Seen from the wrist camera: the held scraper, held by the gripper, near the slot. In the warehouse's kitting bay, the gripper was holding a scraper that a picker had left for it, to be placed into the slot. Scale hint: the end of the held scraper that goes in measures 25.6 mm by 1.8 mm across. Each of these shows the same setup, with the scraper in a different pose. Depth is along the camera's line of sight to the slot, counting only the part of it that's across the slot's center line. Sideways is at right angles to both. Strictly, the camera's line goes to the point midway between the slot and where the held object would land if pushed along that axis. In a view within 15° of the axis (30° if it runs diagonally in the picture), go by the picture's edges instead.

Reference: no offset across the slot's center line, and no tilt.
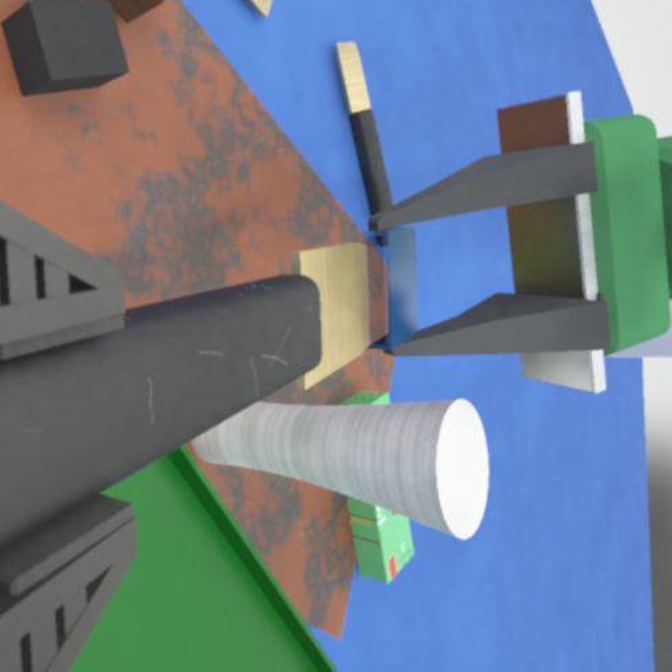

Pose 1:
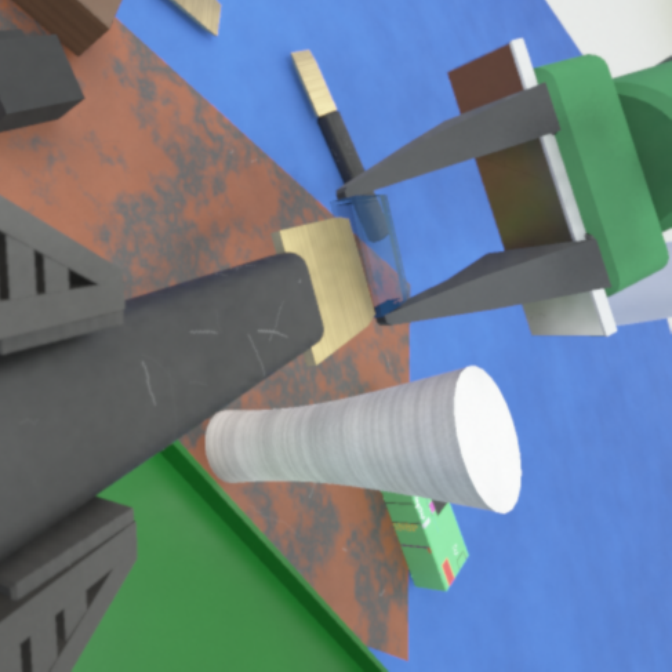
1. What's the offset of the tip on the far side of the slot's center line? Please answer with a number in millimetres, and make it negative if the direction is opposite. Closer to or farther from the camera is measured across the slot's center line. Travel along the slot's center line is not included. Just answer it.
-1.1
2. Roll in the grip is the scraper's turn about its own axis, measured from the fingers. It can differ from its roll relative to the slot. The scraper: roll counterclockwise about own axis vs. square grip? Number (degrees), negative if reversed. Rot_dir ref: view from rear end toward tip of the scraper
12
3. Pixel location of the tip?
(360, 266)
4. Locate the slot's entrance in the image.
(355, 258)
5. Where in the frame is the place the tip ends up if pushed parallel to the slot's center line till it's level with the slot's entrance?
(363, 265)

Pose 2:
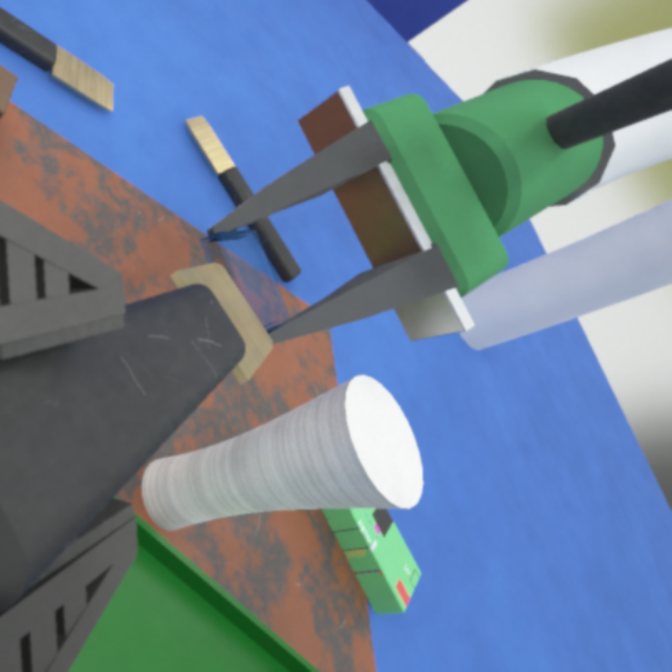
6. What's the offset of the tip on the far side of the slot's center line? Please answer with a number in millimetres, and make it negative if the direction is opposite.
-4.4
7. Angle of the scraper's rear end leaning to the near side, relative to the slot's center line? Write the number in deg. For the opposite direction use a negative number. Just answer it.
11
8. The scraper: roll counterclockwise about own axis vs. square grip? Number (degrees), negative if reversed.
32
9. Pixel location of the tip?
(245, 303)
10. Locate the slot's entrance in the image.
(228, 286)
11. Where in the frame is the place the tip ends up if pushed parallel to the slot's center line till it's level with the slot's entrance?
(249, 302)

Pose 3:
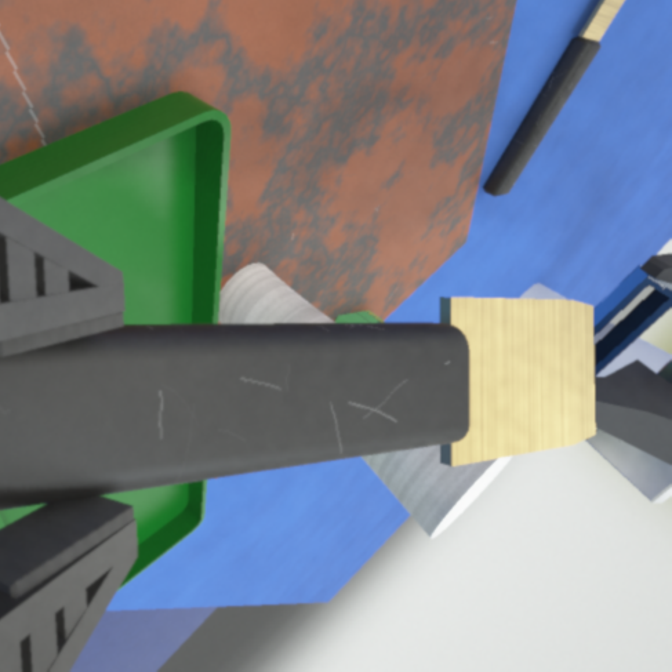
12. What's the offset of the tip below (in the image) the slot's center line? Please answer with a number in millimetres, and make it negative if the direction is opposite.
2.9
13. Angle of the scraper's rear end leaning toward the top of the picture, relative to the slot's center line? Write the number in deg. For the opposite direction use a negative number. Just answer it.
5
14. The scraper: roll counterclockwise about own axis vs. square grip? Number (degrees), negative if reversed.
3
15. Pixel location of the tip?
(591, 369)
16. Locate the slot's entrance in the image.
(602, 344)
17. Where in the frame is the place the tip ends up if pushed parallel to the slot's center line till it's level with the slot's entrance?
(591, 357)

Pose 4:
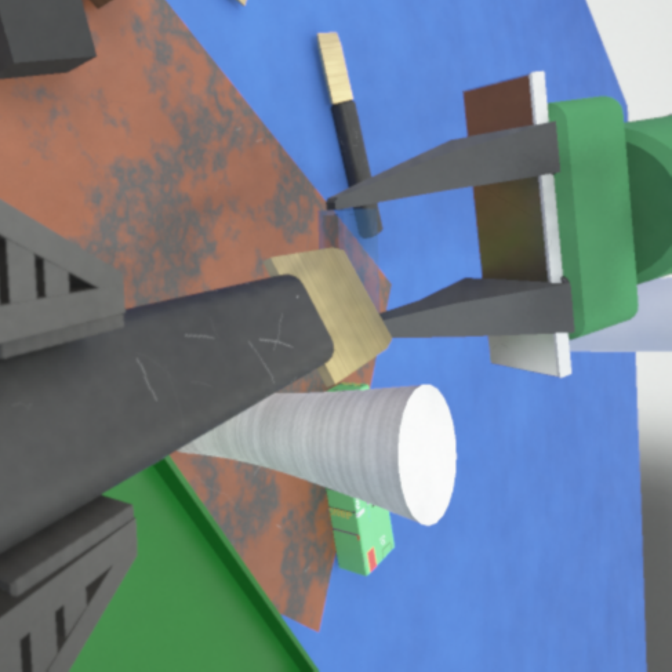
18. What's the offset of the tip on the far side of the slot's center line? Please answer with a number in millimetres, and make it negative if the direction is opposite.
-5.7
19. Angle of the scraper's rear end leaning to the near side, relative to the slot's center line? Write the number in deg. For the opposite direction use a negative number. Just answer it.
0
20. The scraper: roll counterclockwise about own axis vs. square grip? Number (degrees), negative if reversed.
27
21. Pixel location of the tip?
(365, 294)
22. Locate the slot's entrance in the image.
(332, 270)
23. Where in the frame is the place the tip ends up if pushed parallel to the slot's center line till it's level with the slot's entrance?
(366, 294)

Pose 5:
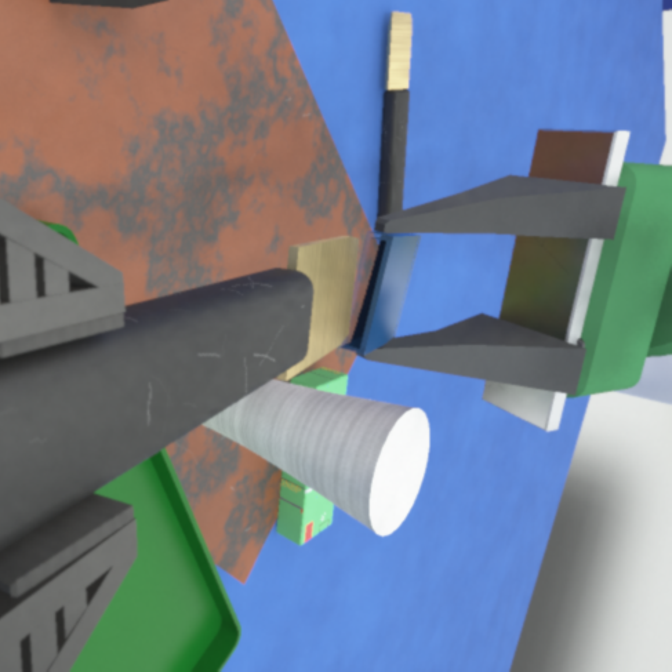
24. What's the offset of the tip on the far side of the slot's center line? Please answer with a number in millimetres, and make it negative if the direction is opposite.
1.5
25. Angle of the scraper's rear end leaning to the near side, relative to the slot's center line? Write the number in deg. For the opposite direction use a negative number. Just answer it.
1
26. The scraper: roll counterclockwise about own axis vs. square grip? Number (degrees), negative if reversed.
-8
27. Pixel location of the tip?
(351, 286)
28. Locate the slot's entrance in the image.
(365, 293)
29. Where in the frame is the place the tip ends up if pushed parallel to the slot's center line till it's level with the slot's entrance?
(355, 285)
